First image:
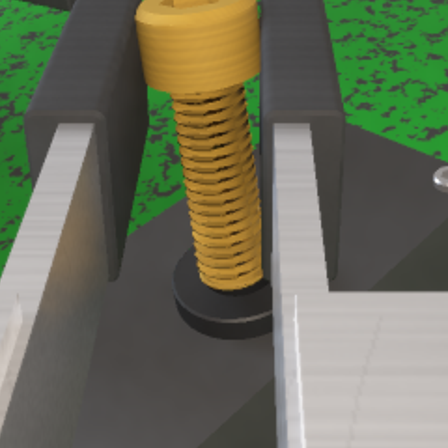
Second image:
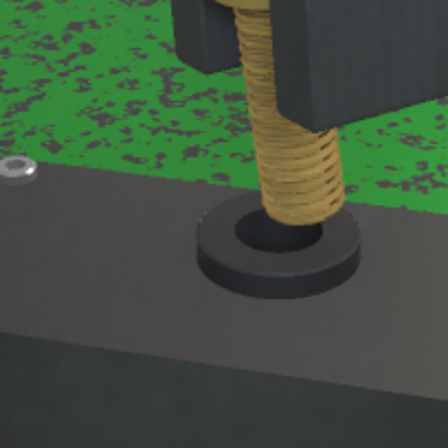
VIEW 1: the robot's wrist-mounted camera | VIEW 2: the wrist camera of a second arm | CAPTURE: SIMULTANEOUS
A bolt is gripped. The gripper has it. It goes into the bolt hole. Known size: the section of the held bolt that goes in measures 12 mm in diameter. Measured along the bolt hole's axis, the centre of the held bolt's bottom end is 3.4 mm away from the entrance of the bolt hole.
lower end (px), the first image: [233, 270]
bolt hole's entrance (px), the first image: [239, 269]
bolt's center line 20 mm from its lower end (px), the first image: [218, 163]
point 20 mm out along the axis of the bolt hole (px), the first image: [223, 175]
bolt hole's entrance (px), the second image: [278, 229]
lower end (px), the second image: [304, 203]
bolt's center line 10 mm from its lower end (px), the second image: [296, 145]
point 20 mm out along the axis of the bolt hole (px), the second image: [280, 105]
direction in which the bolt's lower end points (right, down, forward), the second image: [0.10, 0.84, 0.54]
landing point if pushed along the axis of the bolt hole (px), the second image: [304, 224]
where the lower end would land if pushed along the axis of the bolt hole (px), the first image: [236, 286]

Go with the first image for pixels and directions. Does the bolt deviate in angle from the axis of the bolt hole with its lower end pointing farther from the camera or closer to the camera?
closer

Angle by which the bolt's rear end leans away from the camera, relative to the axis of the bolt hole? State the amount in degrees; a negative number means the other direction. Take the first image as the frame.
8

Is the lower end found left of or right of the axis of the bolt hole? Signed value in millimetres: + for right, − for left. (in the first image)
-1.0

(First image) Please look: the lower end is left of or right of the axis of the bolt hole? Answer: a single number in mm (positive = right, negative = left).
-1.0

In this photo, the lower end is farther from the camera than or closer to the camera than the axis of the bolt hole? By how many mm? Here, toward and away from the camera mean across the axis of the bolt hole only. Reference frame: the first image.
3.9 mm closer

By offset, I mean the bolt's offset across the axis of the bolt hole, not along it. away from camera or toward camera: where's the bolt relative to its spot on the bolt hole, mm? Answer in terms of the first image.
toward camera, 3.9 mm

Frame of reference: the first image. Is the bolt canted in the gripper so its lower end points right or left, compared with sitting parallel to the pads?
right

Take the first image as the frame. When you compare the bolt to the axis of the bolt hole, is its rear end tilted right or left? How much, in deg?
1 deg right

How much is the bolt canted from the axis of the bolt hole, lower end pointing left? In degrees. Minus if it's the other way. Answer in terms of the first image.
1

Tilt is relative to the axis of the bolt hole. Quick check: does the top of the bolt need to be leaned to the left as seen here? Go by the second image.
No.

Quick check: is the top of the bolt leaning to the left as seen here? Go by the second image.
Yes.
